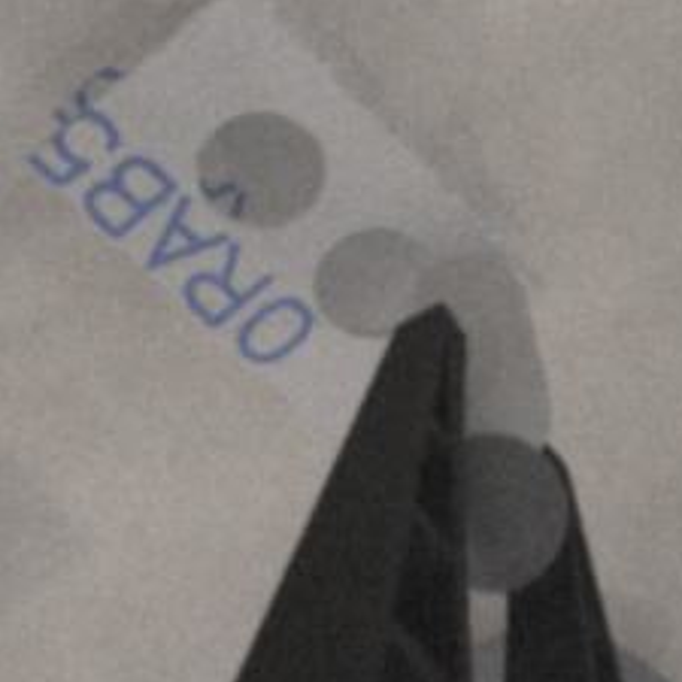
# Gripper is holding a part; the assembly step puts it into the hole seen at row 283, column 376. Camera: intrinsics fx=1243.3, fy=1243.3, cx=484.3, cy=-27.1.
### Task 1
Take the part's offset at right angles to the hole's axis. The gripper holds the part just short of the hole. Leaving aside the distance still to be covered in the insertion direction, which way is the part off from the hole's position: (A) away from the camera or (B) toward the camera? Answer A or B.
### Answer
A
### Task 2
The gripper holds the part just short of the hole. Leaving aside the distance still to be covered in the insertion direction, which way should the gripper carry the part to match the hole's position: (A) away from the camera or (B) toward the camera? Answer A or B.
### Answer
B
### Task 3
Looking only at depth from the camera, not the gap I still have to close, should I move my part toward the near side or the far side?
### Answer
Toward the near side.
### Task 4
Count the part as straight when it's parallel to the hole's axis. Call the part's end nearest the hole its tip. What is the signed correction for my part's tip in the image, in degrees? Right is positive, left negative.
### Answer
-3°
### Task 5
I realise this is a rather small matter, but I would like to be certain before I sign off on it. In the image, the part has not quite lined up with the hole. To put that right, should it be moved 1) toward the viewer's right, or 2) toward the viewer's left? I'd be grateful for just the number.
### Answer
2
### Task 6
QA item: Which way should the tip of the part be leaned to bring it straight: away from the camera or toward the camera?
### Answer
The tip should be leaned 6° toward the camera.
